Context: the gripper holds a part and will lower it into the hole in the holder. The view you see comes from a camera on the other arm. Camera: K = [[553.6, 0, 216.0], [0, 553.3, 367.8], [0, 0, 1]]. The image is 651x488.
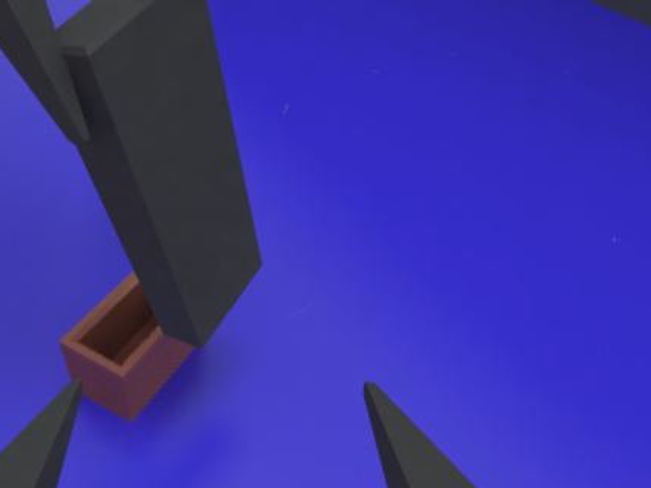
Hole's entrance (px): (135, 313)
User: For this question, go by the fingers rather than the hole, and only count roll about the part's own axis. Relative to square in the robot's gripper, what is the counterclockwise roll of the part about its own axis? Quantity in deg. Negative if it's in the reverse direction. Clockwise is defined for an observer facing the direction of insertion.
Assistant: -3
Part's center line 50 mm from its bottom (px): (177, 187)
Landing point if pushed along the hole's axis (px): (213, 341)
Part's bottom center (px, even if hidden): (214, 301)
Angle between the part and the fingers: 25°
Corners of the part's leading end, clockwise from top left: (226, 260), (258, 269), (201, 347), (169, 335)
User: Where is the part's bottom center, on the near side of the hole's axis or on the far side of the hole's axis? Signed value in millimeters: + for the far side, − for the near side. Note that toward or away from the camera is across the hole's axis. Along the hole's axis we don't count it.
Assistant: -17.3
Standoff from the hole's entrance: 23.4 mm
